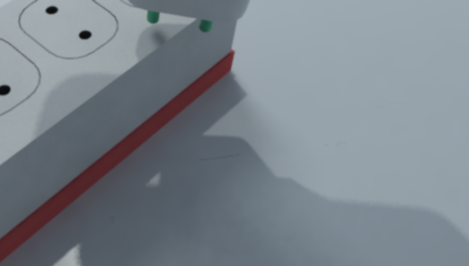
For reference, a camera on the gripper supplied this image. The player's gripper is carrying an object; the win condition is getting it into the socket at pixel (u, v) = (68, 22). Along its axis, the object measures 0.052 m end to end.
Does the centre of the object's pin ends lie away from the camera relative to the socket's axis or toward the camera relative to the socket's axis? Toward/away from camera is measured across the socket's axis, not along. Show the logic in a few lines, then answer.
Bottom at (178, 24), socket at (68, 22)
Gap along the axis ≈ 1.6 mm
Pushed straight in, it lands at (178, 28)
Its miss has a component of 14.2 px toward the camera
Scale that way ≈ 1.9 px/mm
Offset = 14.2 / 1.9 = 7.5 mm
Answer: Toward
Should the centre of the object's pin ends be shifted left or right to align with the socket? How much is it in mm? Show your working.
Bottom at (178, 24), socket at (68, 22)
Gap along the axis ≈ 1.6 mm
Pushed straight in, it lands at (178, 28)
Its miss has a component of 109.4 px right
Scale that way ≈ 2.73 px/mm
Offset = 109.4 / 2.73 = 40.1 mm
Answer: Left, 40.1 mm
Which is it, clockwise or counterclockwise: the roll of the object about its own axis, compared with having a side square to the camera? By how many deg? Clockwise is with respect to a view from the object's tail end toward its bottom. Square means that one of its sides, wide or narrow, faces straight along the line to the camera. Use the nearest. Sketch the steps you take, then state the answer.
Across its bottom, its midline runs from (146, 18) to (210, 29)
Square to the camera, that would run from (147, 16) to (210, 31)
So it's rolled about 4° counterclockwise
Answer: Counterclockwise, 4°
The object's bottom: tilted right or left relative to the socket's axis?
Left
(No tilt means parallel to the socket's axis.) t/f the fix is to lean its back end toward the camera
false
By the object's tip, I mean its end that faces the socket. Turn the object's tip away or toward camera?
toward
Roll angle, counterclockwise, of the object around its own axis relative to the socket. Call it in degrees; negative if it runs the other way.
38
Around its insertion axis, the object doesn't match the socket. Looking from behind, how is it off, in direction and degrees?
Counter-clockwise by 38°
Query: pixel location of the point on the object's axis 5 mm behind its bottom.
(181, 13)
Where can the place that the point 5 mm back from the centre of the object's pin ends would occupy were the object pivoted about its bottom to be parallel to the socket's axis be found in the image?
(179, 11)
